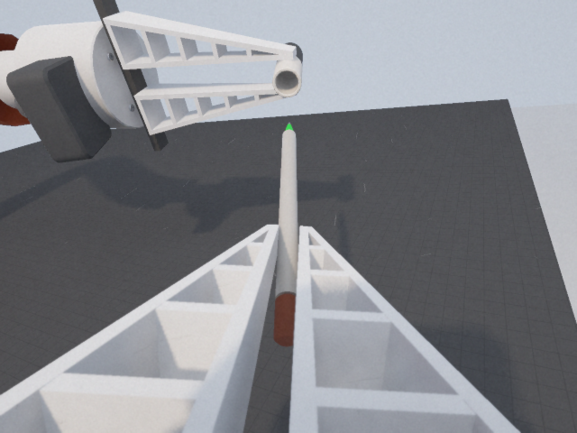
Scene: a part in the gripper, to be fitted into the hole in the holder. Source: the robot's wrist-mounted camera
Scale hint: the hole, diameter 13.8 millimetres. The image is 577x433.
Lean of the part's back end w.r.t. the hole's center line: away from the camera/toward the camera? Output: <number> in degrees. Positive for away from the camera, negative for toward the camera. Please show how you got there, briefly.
If it were straight, the part would be seen about 26° from end-on
It's seen about 24° from end-on
Its back end leans 26 - 24 = 2° toward the camera, so its leading end points away from the camera
Final answer: -2

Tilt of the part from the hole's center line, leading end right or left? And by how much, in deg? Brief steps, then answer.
Leading end at (289, 122)
50 mm back along its center line: (288, 164)
If it were straight, that would be at (285, 167)
The difference has a component of 3.3 px right
At about 1.98 px/mm, that's 3.3 / 1.98 = 1.7 mm
Its back end leans asin(1.7 / 50) = 2° that way, so its leading end points left
Final answer: left, 2°

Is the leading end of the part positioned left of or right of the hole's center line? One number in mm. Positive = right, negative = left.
4.0

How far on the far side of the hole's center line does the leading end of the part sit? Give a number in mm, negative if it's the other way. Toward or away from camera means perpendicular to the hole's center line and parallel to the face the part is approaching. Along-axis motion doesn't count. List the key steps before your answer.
Leading end at (289, 122), hole at (287, 83)
Gap along the axis ≈ 9.1 mm
Pushed straight in, it lands at (289, 116)
Its miss has a component of 32.0 px away from the camera
Scale that way ≈ 1.6 px/mm
Offset = 32.0 / 1.6 = 20.0 mm
Final answer: 20.0
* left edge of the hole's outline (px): (275, 81)
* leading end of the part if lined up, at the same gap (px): (286, 89)
